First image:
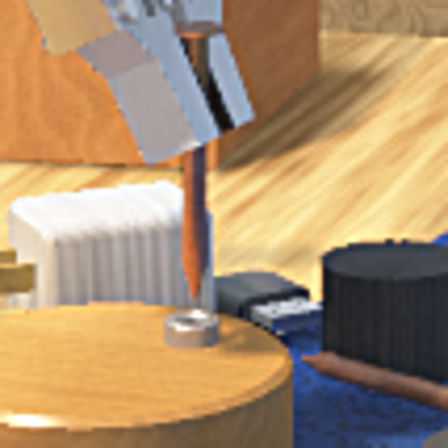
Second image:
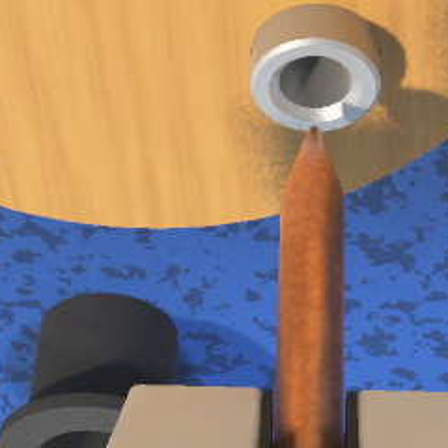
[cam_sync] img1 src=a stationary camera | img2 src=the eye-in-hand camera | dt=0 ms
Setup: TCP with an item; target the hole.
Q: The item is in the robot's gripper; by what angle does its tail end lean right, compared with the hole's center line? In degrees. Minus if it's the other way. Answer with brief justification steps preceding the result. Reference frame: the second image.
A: Tip at [314, 128]
30 mm back along its center line: [309, 422]
If it were straight, that would be at [309, 420]
The difference has a component of 0.0 px left
At about 13.5 px/mm, that's 0.0 / 13.5 = 0.0 mm
Its tail end leans asin(0.0 / 30) = 0° that way
So: 0

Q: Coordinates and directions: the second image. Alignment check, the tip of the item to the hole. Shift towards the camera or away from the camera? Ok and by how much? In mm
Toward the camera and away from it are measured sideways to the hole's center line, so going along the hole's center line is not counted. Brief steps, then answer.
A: The second image: tip at [314, 128], hole at [315, 89]
The first image: tip at [194, 299], hole at [192, 318]
Let g be the gap along the axis, d the offset away from the second image's camera, and s the offset to the right in the second image
s ≈ 0.0 mm
In the second image it looks 3.4 mm out along the axis: 0.7 g + 0.71 d = 3.4
In the first image it looks 3.8 mm out along the axis: 0.96 g - 0.13 d + 0.26 s = 3.8
Solving: g = 4.1 mm, d = 0.8 mm
So: towards, 0.8 mm

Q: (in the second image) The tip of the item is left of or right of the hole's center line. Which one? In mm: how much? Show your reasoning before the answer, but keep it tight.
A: Tip at [314, 128], hole at [315, 89]
Gap along the axis ≈ 4.1 mm
Pushed straight in, it lands at [314, 94]
Its miss has a component of 0.4 px left
Scale that way ≈ 11.49 px/mm
Offset = 0.4 / 11.49 = 0.0 mm
So: 0.0 mm

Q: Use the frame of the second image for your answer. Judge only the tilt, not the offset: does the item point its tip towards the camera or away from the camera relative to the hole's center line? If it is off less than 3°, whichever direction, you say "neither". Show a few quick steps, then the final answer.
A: Tip at [314, 128]
30 mm back along its center line: [309, 422]
If it were straight, that would be at [309, 420]
The difference has a component of 2.1 px away from the camera
At about 7.57 px/mm, that's 2.1 / 7.57 = 0.3 mm
Its tail end leans asin(0.3 / 30) = 1° that way, so its tip points towards the camera
So: neither
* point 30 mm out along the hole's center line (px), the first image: [191, 174]
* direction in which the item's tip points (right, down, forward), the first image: [-0.01, 0.99, 0.12]
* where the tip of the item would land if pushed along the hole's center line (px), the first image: [194, 319]
